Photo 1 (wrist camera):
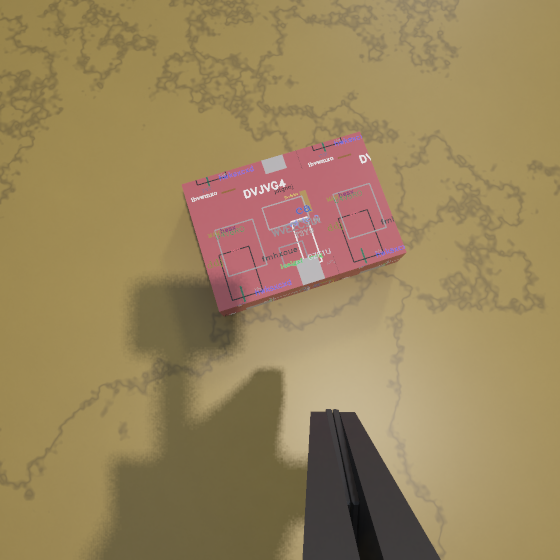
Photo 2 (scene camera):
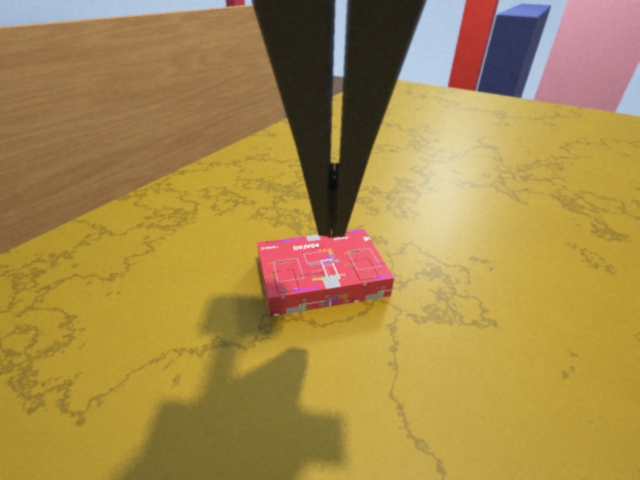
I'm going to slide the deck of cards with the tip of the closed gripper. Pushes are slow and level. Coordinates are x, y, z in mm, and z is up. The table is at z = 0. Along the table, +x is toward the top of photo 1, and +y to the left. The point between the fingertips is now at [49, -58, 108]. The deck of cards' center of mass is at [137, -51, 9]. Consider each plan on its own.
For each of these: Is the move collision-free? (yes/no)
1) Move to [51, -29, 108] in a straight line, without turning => yes
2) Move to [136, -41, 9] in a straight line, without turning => no
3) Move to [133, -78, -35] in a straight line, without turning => no
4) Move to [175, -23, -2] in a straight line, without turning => no
